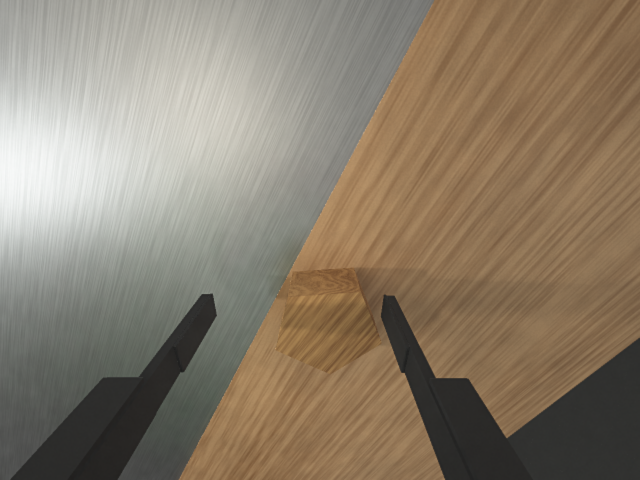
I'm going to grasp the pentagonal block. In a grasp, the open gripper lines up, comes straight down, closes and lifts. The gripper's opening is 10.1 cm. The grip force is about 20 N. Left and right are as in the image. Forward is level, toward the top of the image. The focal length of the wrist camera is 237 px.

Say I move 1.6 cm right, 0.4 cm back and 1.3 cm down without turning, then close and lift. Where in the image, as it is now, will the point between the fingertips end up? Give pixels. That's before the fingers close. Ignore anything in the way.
(324, 297)

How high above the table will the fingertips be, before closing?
0.7 cm

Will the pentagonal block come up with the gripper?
Yes

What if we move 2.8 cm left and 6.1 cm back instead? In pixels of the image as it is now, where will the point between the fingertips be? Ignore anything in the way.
(262, 376)

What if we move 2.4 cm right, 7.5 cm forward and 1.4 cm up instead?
(347, 182)
